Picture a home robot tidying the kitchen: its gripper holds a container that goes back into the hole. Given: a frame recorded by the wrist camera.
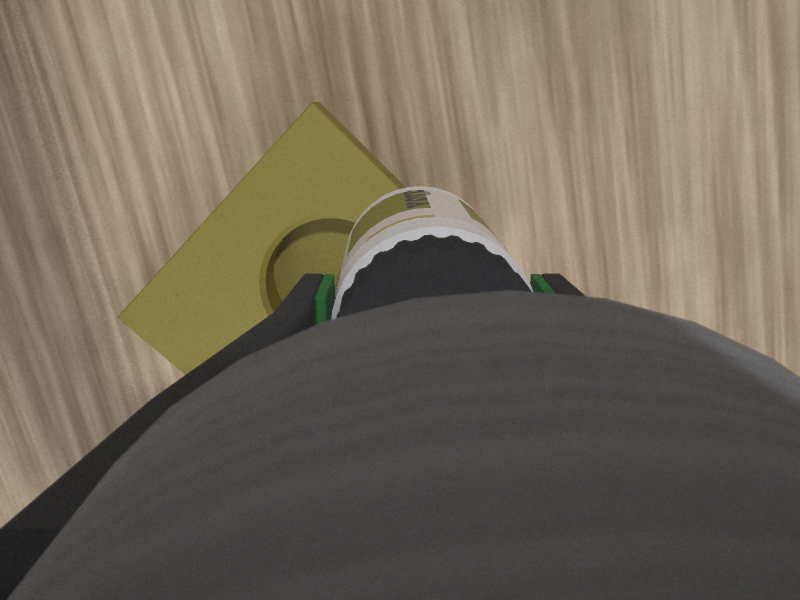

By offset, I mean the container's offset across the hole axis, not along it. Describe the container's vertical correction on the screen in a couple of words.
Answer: Move it down
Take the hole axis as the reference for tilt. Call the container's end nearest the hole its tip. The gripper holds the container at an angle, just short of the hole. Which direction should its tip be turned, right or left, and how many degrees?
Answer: Right, 2 degrees
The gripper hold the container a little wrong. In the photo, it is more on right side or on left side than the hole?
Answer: Right side
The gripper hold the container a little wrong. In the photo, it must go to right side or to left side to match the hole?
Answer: Left side
